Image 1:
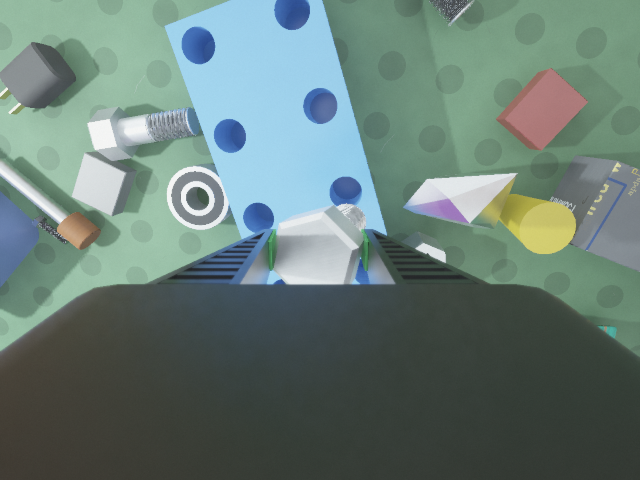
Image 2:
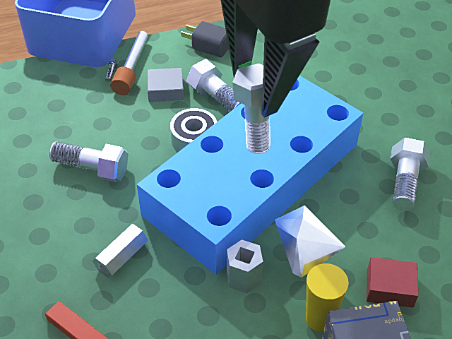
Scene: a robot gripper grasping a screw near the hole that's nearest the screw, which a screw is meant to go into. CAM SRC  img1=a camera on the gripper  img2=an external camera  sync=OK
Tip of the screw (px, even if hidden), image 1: (348,221)
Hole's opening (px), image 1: (345,192)
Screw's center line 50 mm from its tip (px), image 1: (324,245)
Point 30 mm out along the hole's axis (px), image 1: (343,200)
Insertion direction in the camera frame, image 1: [0.09, -0.26, 0.96]
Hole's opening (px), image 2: (262,178)
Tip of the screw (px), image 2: (258,146)
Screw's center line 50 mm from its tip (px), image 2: (256,96)
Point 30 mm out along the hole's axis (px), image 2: (263,155)
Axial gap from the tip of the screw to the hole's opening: 48 mm
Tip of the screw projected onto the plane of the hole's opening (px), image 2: (256,184)
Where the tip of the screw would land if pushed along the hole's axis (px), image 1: (350,204)
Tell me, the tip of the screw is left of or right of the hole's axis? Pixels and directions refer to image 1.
Right
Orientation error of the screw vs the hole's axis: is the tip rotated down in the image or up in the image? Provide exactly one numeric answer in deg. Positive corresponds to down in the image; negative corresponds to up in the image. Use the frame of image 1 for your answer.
1
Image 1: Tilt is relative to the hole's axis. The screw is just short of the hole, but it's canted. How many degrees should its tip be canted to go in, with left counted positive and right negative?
+10°
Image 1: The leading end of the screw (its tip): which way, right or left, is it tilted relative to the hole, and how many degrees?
Right, 10°
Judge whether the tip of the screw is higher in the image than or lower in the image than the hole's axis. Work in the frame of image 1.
Lower
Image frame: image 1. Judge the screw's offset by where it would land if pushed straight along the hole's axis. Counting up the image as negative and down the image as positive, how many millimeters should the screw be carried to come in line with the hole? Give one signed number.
-8 mm
